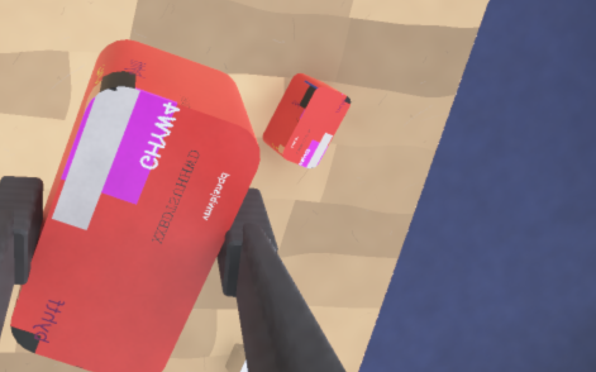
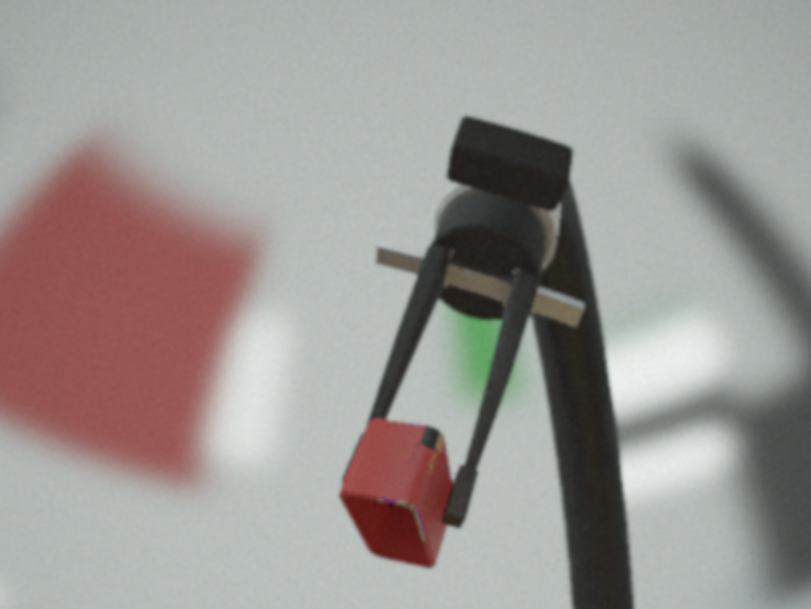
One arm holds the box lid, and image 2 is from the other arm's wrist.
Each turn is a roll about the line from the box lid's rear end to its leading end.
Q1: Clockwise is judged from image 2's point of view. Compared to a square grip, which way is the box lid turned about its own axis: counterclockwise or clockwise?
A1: counterclockwise

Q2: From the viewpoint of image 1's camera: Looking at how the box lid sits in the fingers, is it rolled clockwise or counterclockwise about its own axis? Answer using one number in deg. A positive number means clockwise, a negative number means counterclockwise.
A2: +17
